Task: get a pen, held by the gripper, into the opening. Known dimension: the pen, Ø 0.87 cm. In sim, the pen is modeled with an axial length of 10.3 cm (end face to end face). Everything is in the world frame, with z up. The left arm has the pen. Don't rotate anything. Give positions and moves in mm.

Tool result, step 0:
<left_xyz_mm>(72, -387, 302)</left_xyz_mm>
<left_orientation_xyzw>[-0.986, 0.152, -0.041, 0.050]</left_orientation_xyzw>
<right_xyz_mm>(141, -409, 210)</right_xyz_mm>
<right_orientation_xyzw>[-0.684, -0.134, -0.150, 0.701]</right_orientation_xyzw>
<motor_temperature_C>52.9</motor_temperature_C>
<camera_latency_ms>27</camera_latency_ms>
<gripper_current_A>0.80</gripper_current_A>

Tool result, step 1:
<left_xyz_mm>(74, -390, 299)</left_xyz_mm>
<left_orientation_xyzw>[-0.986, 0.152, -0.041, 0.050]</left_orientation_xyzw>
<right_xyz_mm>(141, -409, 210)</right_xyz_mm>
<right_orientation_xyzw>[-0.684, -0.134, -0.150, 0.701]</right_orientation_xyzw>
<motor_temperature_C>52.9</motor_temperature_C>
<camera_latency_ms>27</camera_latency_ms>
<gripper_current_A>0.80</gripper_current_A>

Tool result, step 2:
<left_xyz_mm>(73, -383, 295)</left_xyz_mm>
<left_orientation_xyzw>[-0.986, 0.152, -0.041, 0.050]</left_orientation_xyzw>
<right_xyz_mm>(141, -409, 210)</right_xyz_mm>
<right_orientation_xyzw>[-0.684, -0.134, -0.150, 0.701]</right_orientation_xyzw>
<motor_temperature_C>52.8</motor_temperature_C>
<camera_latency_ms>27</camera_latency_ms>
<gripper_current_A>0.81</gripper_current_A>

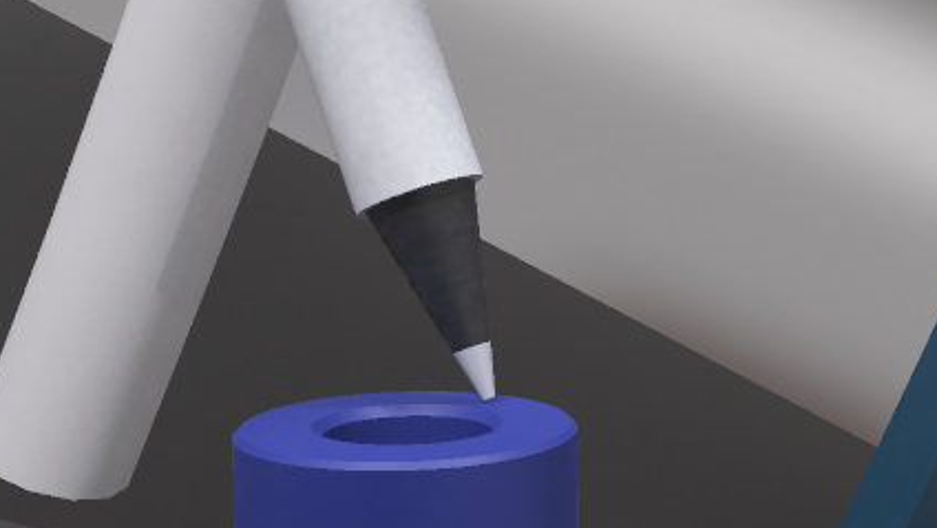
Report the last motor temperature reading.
52.8 C

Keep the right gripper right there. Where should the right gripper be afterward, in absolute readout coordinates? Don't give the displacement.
(141, -409, 210)
